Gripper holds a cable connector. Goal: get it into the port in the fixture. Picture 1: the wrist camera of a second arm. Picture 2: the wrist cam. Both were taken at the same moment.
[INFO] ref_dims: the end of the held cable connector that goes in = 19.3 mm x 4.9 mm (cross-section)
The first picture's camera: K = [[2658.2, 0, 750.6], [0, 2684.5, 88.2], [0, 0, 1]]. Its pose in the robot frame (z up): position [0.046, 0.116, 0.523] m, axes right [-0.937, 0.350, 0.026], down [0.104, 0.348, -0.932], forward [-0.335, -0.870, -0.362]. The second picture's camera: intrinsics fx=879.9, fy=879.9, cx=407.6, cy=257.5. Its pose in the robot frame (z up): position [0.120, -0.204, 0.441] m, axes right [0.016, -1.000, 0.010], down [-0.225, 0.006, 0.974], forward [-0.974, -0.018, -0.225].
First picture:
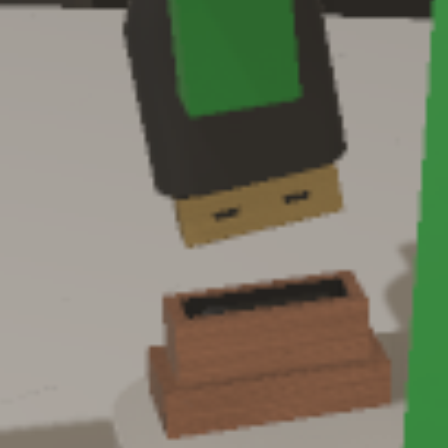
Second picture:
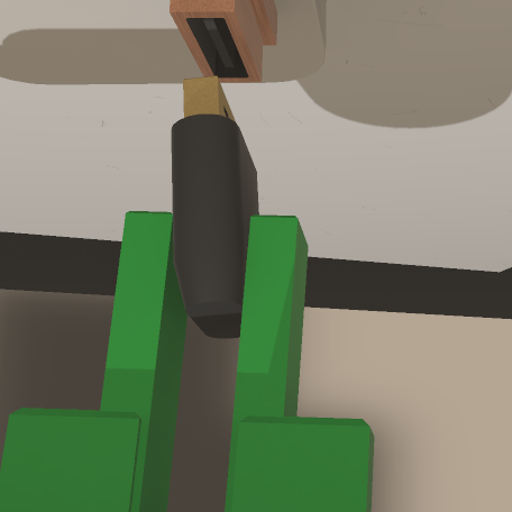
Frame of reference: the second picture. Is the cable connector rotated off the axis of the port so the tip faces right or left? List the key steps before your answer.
Tip at (215, 110)
30 mm back along its center line: (222, 300)
If it were straight, that would be at (206, 307)
The difference has a component of 15.1 px right
At about 7.27 px/mm, that's 15.1 / 7.27 = 2.1 mm
Its rear end leans asin(2.1 / 30) = 4° that way, so its tip points left
Answer: Left
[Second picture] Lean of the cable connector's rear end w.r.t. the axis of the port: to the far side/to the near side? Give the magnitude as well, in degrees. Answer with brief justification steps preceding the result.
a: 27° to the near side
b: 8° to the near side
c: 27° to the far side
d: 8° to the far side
If it were straight, the cable connector would be seen about 68° from end-on
It's seen about 60° from end-on
Its rear end leans 68 - 60 = 8° to the near side, so its tip points to the far side
Answer: b
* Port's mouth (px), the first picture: (265, 297)
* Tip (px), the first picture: (262, 224)
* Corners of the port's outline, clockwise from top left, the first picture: (179, 299), (340, 277), (351, 295), (187, 319)
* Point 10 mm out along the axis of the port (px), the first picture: (262, 222)
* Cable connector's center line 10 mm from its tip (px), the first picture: (247, 146)
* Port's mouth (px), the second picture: (219, 50)
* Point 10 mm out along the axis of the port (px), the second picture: (216, 111)
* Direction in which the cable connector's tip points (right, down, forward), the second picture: [-0.11, -0.94, 0.34]
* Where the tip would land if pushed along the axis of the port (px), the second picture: (217, 50)
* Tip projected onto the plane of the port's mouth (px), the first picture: (265, 298)
